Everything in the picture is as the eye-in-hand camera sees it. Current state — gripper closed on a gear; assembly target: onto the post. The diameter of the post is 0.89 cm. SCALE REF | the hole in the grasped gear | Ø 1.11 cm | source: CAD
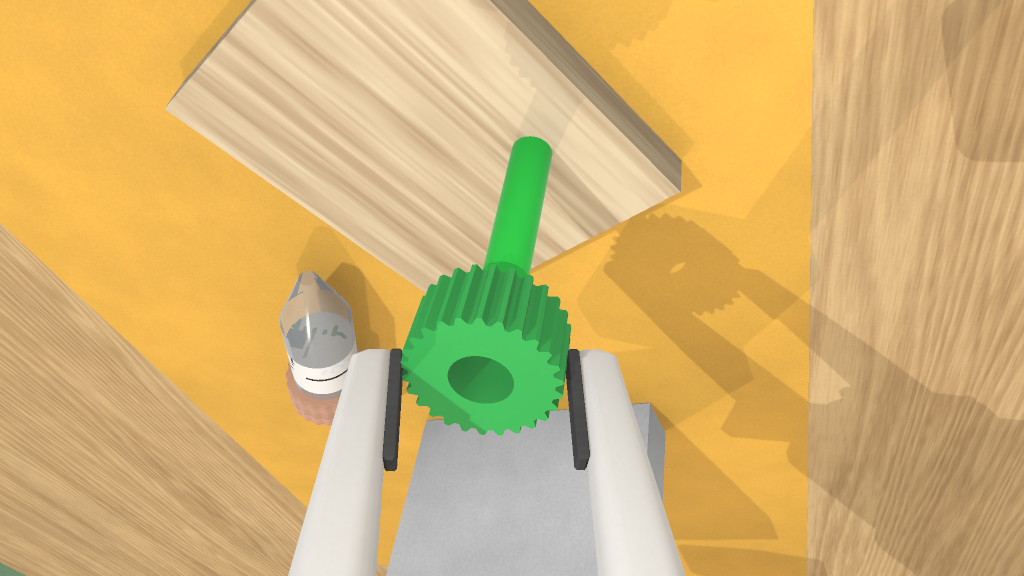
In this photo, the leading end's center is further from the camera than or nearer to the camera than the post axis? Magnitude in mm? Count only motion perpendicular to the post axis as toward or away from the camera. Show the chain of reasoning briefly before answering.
Leading end at (494, 325), post at (505, 277)
Gap along the axis ≈ 12.1 mm
Pushed straight on, it lands at (505, 273)
Its miss has a component of 3.7 px nearer to the camera
Scale that way ≈ 3.35 px/mm
Offset = 3.7 / 3.35 = 1.1 mm
So: Nearer, 1.1 mm
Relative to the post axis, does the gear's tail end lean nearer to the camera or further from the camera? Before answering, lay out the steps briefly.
Leading end at (494, 325)
10 mm back along its center line: (484, 365)
If it were straight, that would be at (484, 372)
The difference has a component of 6.4 px nearer to the camera
At about 3.16 px/mm, that's 6.4 / 3.16 = 2.0 mm
Its tail end leans asin(2.0 / 10) = 12° that way, so its leading end points further from the camera
So: Nearer
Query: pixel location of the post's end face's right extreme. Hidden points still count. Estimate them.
(528, 282)
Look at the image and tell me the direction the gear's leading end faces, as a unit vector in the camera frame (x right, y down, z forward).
[0.15, -0.63, 0.76]
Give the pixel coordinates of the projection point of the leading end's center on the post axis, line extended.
(493, 328)
